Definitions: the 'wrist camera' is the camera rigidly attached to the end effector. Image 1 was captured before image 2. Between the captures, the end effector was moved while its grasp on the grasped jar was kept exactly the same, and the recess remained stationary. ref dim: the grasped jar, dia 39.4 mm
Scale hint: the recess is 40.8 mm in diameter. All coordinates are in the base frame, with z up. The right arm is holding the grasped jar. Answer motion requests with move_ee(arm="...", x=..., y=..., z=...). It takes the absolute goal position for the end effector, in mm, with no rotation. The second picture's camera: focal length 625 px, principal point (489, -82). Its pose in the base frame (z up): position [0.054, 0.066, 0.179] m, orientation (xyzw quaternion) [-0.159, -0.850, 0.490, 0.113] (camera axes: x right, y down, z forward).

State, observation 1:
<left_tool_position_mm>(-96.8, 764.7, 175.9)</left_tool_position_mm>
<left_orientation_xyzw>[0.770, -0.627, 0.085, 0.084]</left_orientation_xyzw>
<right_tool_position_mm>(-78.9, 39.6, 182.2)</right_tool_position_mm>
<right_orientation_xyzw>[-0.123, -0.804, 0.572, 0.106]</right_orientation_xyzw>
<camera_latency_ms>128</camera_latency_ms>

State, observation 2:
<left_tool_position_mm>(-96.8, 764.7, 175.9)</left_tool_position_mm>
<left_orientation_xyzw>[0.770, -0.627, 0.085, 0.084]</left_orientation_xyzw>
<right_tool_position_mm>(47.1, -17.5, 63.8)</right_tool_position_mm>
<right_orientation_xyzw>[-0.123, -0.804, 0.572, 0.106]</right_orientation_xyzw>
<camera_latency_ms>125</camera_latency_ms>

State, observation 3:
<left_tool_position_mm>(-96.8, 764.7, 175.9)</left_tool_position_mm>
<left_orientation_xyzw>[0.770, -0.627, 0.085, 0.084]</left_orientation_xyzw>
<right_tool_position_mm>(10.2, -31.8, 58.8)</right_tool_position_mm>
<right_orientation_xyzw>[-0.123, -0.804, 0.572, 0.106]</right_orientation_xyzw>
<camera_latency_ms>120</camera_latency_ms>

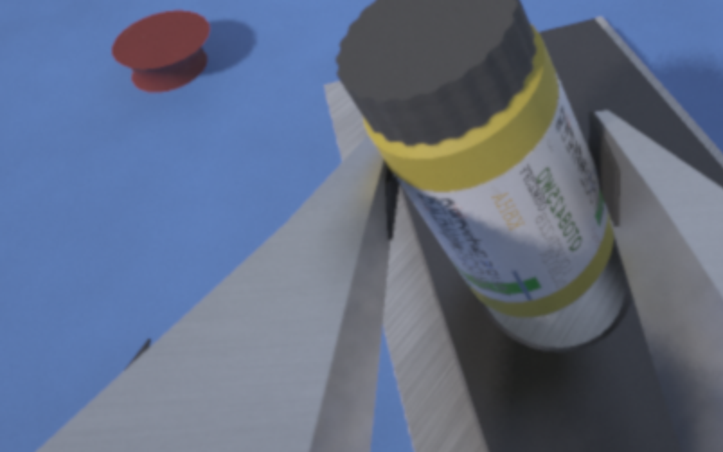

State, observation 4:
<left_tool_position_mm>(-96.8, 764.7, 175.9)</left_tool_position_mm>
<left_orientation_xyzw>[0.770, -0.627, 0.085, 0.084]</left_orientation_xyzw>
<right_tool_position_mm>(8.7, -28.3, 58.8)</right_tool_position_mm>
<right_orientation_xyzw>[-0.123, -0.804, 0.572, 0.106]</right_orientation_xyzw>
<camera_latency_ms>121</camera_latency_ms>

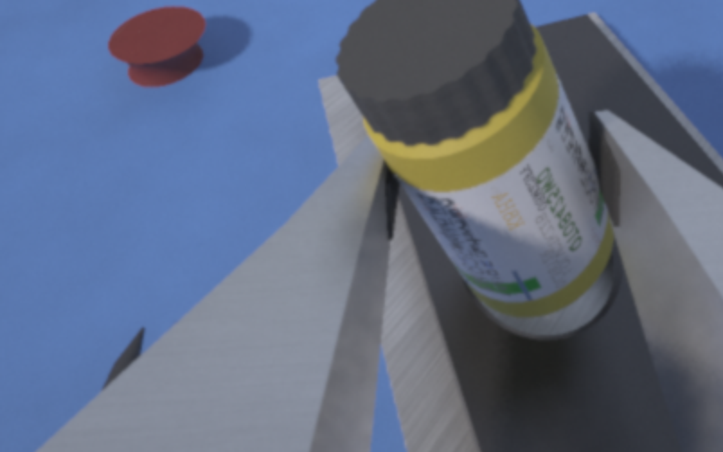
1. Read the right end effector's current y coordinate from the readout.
-28.3

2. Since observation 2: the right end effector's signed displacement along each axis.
(-38.4, -10.8, -5.0)

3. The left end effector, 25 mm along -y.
move_ee(arm="left", x=-96.8, y=739.7, z=175.9)

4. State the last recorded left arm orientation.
[0.770, -0.627, 0.085, 0.084]
